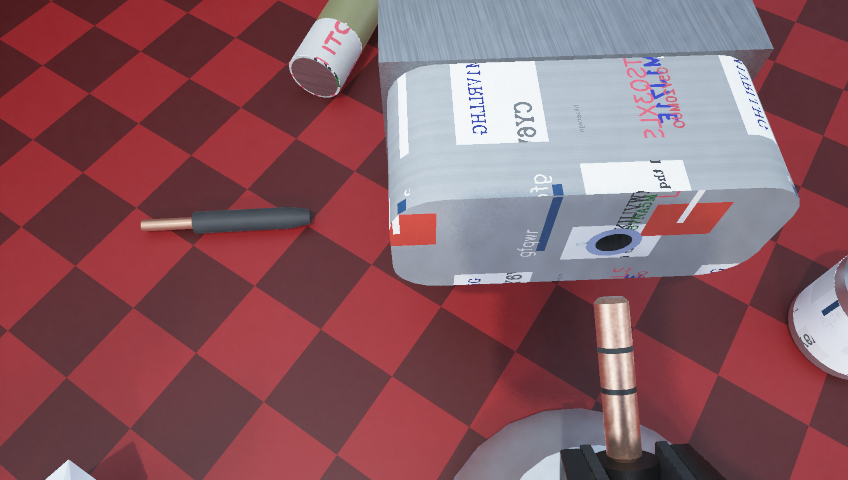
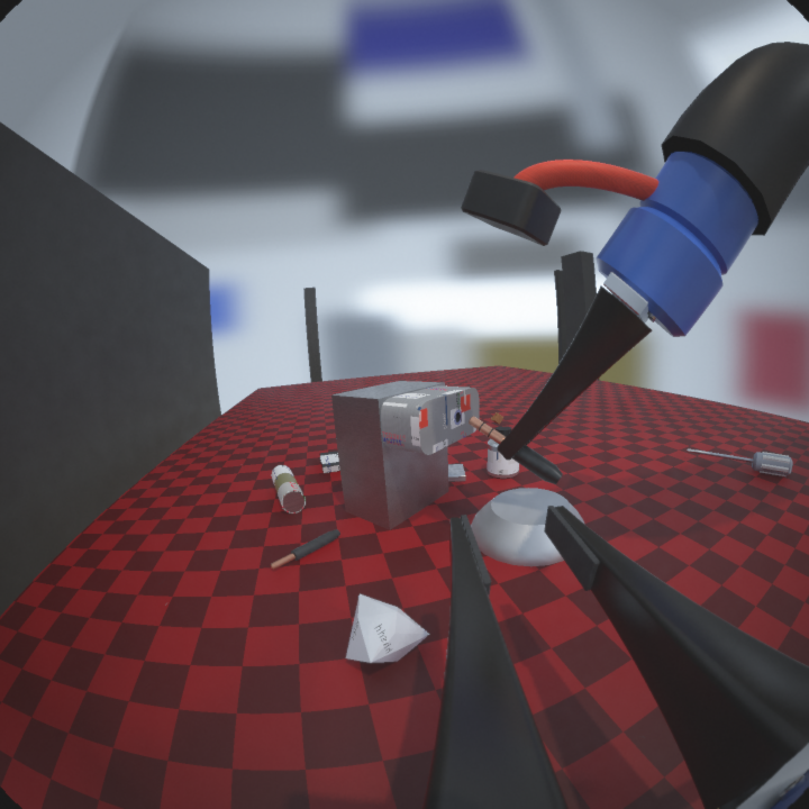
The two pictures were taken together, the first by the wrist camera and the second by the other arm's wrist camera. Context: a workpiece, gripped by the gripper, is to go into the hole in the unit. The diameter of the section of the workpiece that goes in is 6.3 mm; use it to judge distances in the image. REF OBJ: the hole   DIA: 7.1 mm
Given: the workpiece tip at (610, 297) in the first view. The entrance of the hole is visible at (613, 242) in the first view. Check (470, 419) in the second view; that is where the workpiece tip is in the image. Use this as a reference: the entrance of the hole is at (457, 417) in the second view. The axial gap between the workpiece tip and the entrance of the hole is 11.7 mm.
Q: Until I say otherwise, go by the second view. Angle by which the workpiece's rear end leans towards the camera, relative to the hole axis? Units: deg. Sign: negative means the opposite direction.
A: -10.5
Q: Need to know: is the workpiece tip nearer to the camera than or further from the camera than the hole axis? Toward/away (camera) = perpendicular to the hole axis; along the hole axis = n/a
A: nearer
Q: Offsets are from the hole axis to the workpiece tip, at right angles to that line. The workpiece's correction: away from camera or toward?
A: Away from the camera.
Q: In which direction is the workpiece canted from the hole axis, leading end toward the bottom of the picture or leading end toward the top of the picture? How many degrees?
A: up, 26.0°
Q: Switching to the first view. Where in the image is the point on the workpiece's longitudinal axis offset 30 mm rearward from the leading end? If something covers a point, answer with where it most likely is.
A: (624, 459)
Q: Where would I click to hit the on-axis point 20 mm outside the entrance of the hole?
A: (634, 339)
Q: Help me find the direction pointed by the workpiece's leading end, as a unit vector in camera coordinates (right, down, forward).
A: [-0.08, -1.00, 0.02]
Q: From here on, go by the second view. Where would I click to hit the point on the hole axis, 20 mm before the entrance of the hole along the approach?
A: (483, 420)
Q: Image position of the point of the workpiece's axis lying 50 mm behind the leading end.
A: (532, 461)
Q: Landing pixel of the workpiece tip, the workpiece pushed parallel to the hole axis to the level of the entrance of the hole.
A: (455, 417)
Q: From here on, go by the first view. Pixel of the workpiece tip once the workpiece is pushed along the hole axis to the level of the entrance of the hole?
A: (599, 242)
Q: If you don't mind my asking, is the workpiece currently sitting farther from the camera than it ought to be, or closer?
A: closer
